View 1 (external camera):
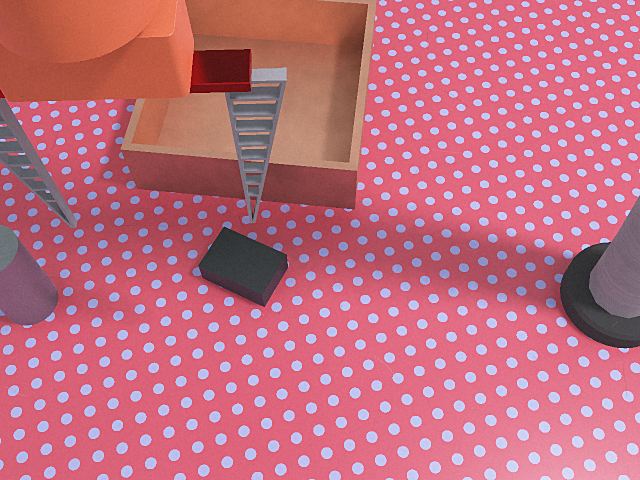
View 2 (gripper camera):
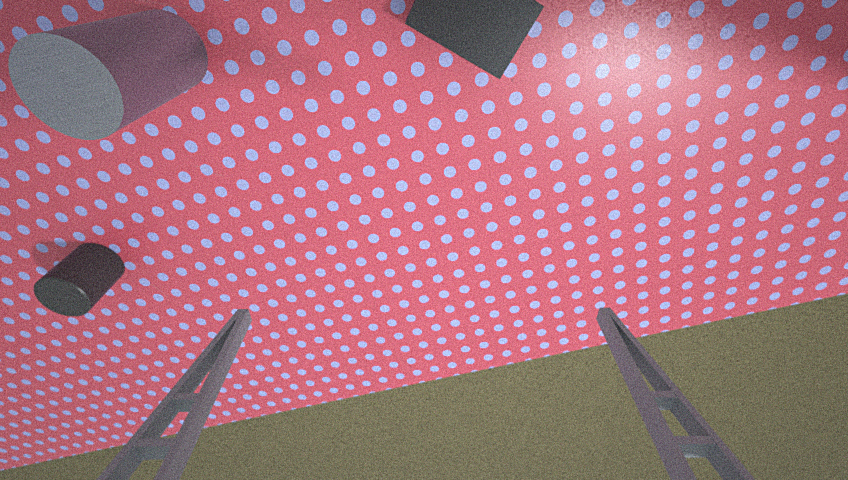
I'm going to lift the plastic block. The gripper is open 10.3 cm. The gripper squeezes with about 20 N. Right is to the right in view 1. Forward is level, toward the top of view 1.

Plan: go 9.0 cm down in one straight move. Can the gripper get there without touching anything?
Yes.
